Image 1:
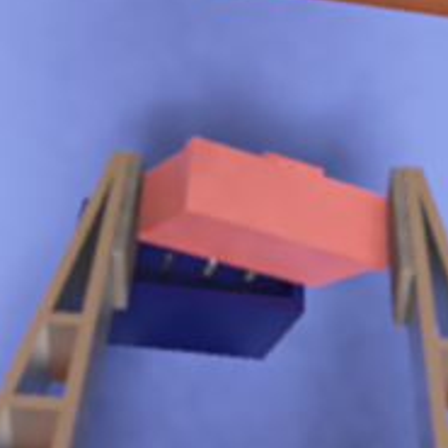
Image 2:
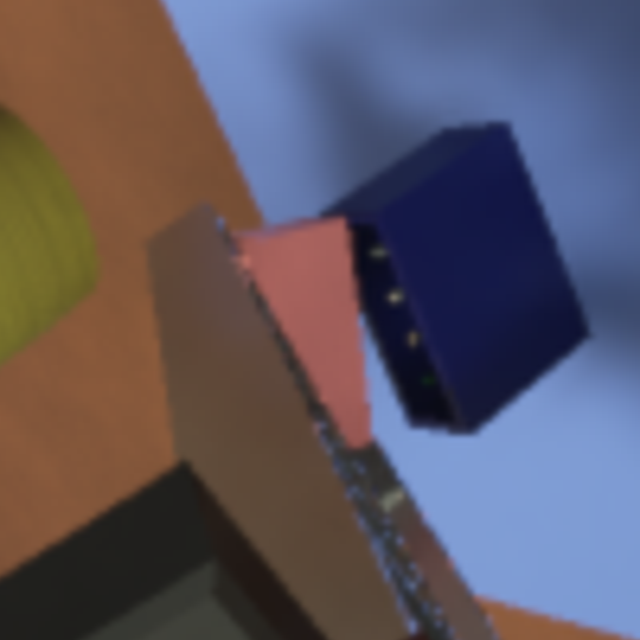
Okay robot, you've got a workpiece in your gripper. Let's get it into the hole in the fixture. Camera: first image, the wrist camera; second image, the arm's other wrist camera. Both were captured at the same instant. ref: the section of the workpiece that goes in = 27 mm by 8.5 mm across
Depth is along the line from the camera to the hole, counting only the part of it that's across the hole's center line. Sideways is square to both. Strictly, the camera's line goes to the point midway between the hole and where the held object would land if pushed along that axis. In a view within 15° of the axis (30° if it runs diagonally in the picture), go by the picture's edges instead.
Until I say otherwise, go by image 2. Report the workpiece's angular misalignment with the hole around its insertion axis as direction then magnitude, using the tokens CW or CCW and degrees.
CW 2.5

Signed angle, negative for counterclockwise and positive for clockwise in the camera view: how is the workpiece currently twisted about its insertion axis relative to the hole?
2.5°

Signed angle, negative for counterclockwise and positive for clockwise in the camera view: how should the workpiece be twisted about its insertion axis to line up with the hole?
-2.5°

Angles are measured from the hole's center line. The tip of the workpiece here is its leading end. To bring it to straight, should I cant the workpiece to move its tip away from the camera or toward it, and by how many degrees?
Tip toward the camera, 12.3°

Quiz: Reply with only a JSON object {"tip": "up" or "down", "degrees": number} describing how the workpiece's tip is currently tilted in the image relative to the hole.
{"tip": "down", "degrees": 13.6}

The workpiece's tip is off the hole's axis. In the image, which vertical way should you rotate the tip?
Up

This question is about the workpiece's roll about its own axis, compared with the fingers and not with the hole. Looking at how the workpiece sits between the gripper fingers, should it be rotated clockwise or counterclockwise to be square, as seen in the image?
Counterclockwise

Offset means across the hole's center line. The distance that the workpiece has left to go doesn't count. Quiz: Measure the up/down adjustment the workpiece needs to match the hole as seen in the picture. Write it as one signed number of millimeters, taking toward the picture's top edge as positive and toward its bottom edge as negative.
-3.6 mm

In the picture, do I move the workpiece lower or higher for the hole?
Move it lower in the picture.
